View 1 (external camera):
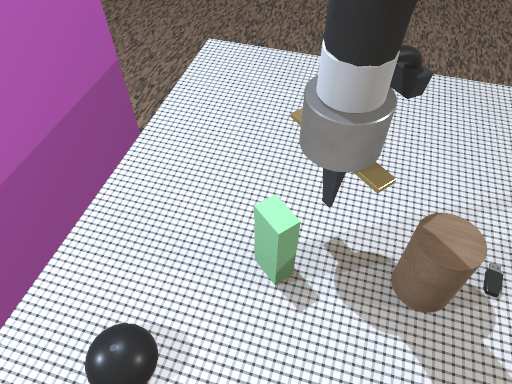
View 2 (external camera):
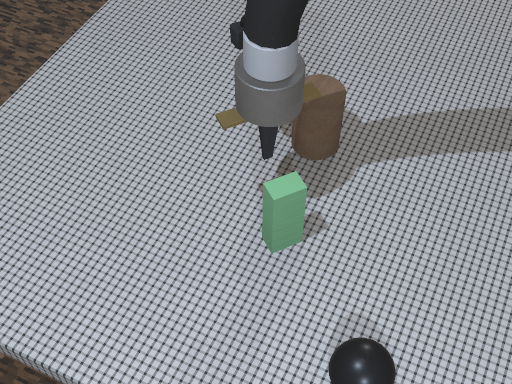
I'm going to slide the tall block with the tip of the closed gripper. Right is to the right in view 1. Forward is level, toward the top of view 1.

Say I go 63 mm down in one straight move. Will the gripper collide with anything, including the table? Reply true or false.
false
